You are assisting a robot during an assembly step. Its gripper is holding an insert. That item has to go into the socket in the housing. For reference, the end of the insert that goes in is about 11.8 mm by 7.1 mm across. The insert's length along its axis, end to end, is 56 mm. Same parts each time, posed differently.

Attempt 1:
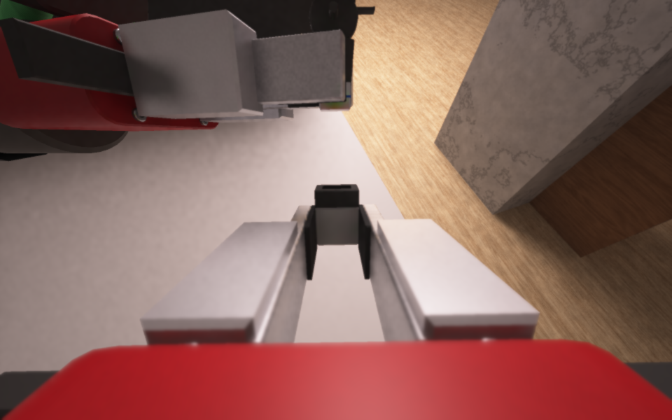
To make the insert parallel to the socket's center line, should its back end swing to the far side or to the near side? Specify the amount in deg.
0°

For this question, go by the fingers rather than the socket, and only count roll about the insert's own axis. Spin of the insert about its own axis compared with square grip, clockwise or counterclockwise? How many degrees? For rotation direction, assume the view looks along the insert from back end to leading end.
counterclockwise, 13°

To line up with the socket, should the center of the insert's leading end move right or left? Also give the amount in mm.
right, 0.2 mm

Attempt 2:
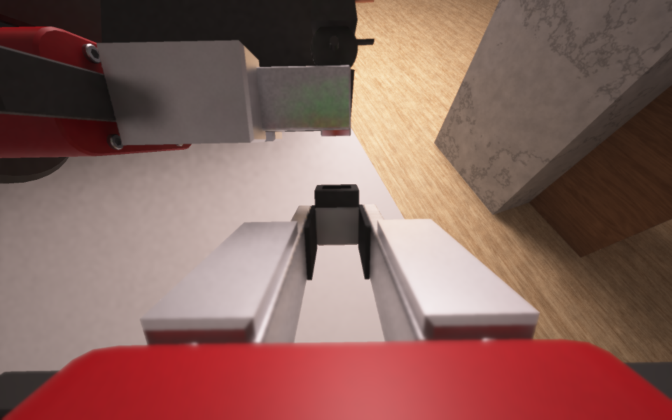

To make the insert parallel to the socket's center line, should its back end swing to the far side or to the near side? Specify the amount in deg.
0°

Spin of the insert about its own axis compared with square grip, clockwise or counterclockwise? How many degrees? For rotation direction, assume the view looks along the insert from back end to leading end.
0°

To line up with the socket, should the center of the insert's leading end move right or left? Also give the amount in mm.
0.0 mm

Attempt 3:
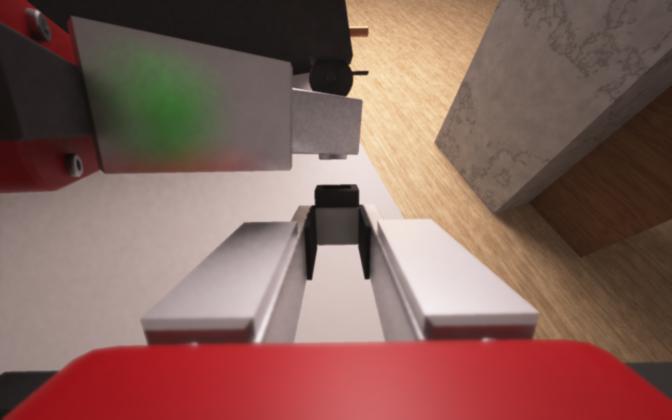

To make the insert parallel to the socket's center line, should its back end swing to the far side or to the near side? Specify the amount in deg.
far side, 2°

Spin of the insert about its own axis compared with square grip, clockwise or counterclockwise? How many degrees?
clockwise, 29°

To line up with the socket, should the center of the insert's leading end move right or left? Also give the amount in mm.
right, 1.4 mm

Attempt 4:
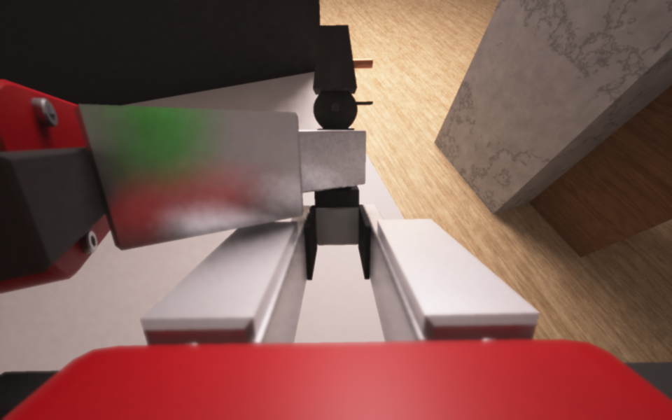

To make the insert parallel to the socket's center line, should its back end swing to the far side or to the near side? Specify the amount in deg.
0°

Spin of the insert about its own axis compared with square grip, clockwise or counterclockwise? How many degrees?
clockwise, 32°

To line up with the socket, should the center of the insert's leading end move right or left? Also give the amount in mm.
0.0 mm

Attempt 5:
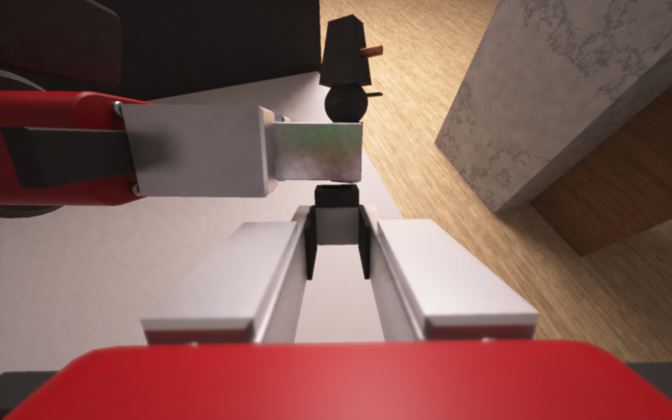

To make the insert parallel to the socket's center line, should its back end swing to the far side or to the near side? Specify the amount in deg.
0°

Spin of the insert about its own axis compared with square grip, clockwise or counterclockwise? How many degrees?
clockwise, 32°

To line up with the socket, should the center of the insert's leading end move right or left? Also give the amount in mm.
left, 3.8 mm

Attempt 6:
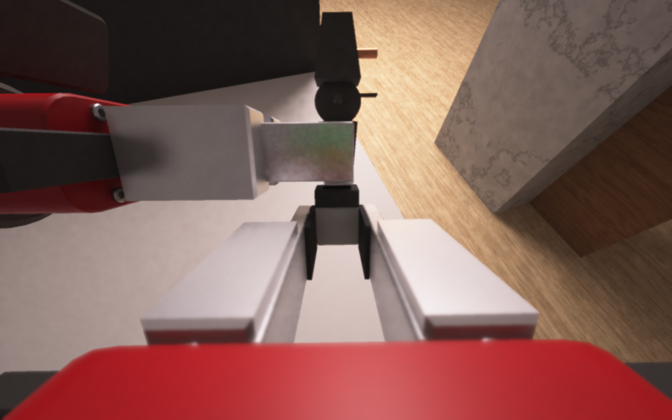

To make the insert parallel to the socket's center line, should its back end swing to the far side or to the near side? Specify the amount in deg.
near side, 2°

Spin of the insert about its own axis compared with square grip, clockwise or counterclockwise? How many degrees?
0°

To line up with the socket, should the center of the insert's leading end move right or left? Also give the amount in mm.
left, 0.8 mm

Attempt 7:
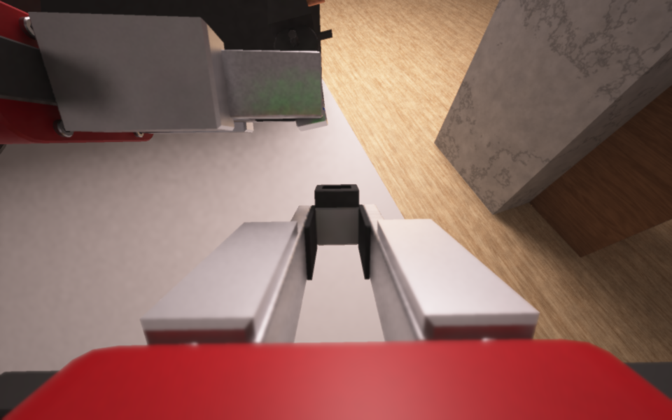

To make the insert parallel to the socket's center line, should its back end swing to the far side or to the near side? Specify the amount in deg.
near side, 14°

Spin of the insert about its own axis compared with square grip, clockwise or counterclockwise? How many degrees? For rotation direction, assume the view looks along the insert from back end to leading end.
clockwise, 7°

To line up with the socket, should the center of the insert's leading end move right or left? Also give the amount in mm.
right, 8.8 mm

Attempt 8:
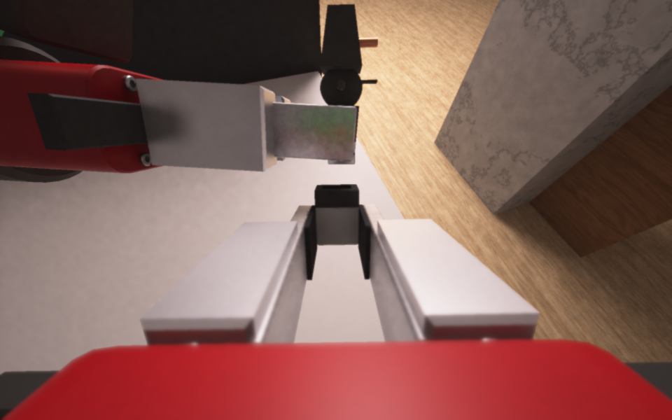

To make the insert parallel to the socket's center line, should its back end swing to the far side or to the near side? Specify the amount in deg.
0°

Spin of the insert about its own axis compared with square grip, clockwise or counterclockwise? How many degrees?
0°

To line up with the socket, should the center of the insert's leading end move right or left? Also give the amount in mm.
left, 2.2 mm
